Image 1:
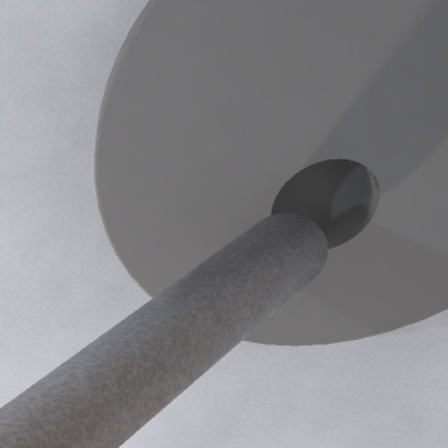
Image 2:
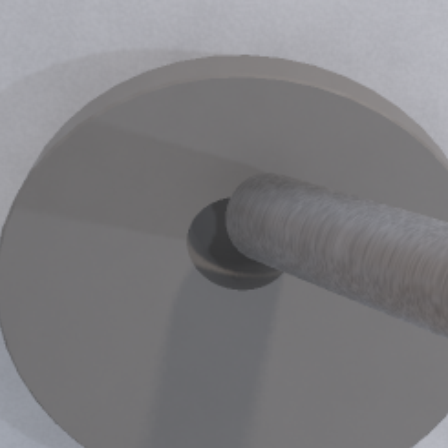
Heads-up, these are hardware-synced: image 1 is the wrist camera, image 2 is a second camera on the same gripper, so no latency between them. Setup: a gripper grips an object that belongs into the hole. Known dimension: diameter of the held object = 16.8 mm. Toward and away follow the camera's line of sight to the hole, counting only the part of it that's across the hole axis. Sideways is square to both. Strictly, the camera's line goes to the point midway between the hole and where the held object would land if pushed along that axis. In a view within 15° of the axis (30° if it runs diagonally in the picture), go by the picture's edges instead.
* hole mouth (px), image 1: (324, 206)
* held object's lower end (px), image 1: (283, 252)
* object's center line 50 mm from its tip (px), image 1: (170, 341)
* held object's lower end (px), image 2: (268, 217)
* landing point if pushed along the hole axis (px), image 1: (277, 239)
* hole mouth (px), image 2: (241, 244)
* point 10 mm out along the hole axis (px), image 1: (333, 220)
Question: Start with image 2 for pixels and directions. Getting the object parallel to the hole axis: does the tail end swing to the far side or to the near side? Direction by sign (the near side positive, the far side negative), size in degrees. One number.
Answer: -11
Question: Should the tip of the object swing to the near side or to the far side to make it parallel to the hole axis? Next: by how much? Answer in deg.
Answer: near side, 11 degrees
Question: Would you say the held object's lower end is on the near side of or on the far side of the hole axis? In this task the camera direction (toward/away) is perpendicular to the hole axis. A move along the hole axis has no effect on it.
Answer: near side
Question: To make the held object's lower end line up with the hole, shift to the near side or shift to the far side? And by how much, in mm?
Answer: far side, 8.9 mm
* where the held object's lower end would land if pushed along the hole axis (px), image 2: (268, 202)
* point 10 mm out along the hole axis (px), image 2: (240, 264)
